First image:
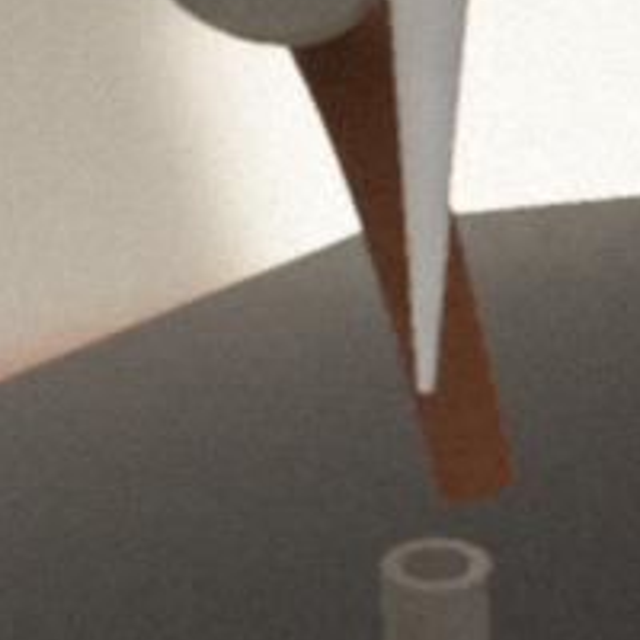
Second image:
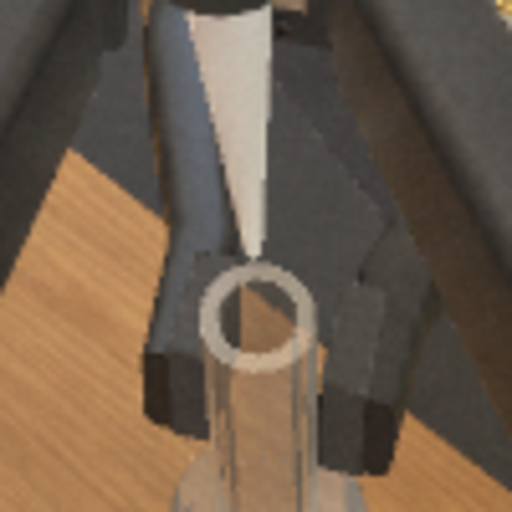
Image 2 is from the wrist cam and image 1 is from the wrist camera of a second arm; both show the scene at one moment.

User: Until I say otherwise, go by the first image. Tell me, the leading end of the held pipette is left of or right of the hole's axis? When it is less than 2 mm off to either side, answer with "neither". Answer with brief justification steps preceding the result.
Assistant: Tip at (425, 389), hole at (435, 563)
Gap along the axis ≈ 22.9 mm
Pushed straight in, it lands at (427, 547)
Its miss has a component of 8.3 px left
Scale that way ≈ 7.18 px/mm
Offset = 8.3 / 7.18 = 1.2 mm
So: neither

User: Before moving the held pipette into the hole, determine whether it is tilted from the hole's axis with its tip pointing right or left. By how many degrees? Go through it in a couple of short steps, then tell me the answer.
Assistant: Tip at (425, 389)
30 mm back along its center line: (428, 130)
If it were straight, that would be at (422, 131)
The difference has a component of 6.4 px right
At about 8.8 px/mm, that's 6.4 / 8.8 = 0.7 mm
Its tail end leans asin(0.7 / 30) = 1° that way, so its tip points left
So: left, 1 deg

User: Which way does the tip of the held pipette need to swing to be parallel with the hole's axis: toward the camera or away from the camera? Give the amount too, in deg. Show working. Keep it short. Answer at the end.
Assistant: If it were straight, the held pipette would be seen about 72° from end-on
It's seen about 72° from end-on
Its tail end leans 72 - 72 = 0°
So: 0 deg

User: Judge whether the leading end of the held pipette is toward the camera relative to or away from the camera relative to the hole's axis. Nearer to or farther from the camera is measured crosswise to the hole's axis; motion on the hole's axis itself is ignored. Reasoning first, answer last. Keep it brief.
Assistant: The first image: tip at (425, 389), hole at (435, 563)
The second image: tip at (253, 250), hole at (257, 316)
Let g be the gap along the axis, d the offset away from the first image's camera, and s the offset to the right in the first image
s ≈ -1.2 mm
In the first image it looks 22.5 mm out along the axis: 0.88 g + 0.47 d = 22.5
In the second image it looks 7.2 mm out along the axis: 0.5 g - 0.84 d + 0.22 s = 7.2
Solving: g = 23.0 mm, d = 4.8 mm
So: away
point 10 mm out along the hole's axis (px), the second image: (255, 273)
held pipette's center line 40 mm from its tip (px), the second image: (231, 32)
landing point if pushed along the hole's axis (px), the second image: (258, 353)
